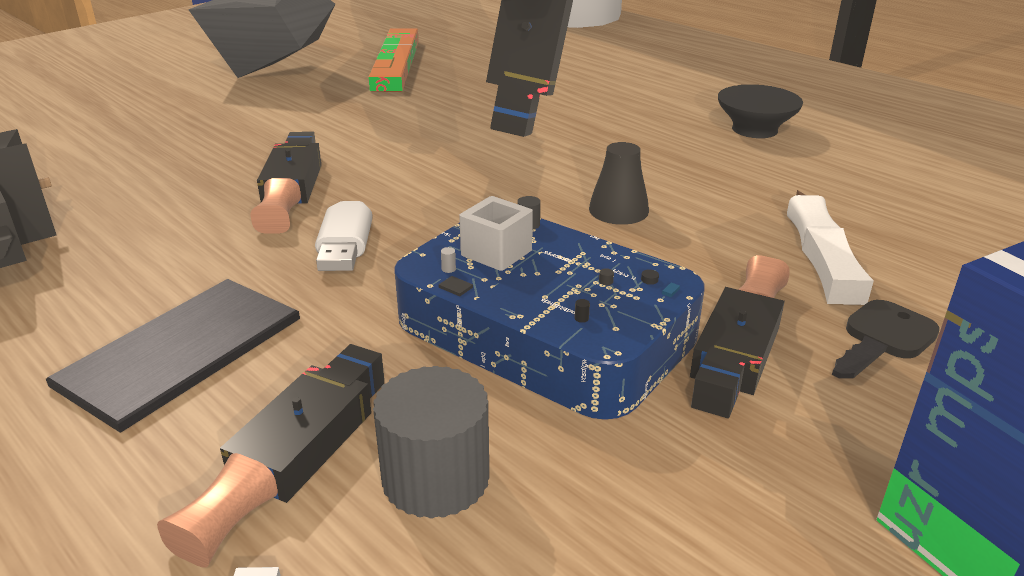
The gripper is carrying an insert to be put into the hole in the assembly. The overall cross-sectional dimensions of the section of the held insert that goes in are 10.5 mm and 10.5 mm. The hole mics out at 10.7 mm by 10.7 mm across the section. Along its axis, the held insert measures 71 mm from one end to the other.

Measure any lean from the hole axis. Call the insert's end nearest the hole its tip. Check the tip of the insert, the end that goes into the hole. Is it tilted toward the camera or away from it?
Toward the camera
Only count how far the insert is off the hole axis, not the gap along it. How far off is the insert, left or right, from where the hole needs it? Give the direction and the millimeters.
5 mm right
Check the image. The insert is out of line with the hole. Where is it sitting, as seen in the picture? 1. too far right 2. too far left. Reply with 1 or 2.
1
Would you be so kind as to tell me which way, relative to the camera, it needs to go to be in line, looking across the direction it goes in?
Toward the camera
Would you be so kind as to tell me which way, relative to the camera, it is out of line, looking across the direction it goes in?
Away from the camera
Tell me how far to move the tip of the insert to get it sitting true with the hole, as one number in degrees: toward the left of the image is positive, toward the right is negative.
-11.6°
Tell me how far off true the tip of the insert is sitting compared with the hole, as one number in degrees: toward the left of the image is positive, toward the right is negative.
11.6°
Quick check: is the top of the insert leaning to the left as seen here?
No.
